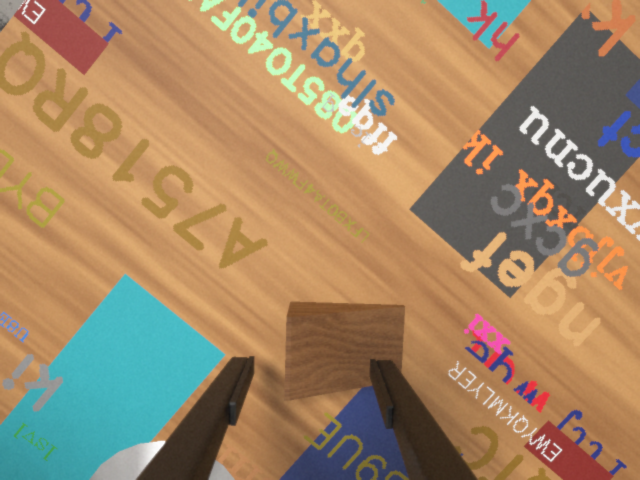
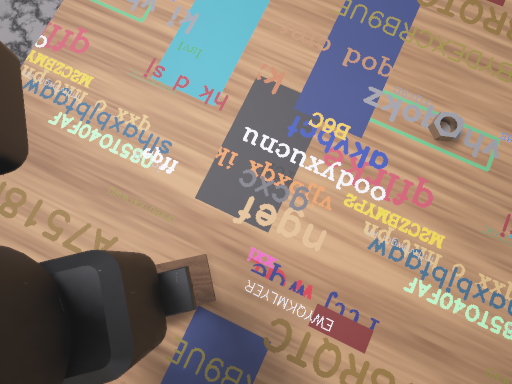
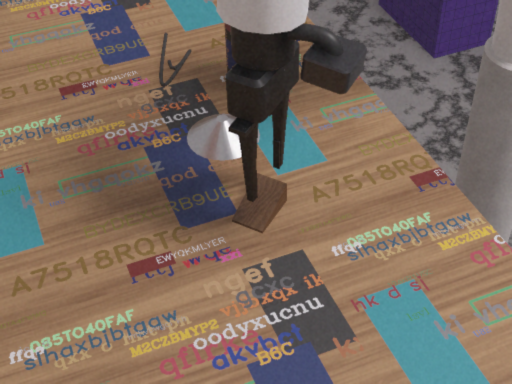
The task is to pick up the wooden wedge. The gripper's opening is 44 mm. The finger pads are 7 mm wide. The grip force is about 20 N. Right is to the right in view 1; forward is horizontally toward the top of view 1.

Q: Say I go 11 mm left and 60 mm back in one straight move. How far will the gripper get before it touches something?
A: All the way
